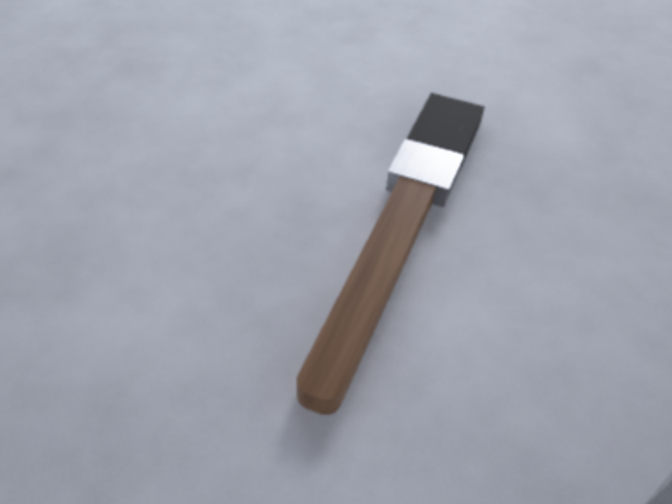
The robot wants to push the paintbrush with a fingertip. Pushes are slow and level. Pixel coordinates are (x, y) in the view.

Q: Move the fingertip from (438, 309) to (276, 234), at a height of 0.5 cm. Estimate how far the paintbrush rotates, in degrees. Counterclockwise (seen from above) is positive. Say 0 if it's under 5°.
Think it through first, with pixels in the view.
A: In the view, it goes mostly left.
The center of mass is at (406, 210).
The push's line passes below the center of mass.
Pushing left, below the center of mass, turns it clockwise.
Answer: -38
